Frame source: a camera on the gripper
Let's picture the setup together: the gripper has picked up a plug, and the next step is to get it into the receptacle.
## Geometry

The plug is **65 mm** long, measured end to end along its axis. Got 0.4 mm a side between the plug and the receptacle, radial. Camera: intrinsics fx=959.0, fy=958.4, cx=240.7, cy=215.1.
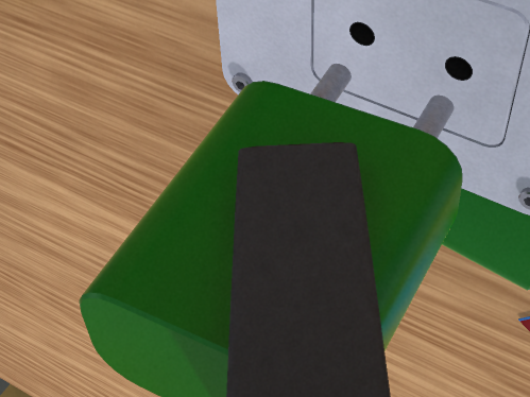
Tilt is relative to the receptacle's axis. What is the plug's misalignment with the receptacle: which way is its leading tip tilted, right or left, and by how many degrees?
Left, 3 degrees
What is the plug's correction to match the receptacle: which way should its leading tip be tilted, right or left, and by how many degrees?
Right, 3 degrees
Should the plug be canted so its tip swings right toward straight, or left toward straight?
Right
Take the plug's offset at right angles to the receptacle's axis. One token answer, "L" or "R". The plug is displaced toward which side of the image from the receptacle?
R
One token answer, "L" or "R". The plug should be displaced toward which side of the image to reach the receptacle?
L
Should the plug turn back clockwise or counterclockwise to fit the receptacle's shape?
clockwise
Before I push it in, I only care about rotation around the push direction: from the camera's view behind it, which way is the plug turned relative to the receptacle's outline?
Counterclockwise
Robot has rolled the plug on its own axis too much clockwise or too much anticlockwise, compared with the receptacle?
anticlockwise
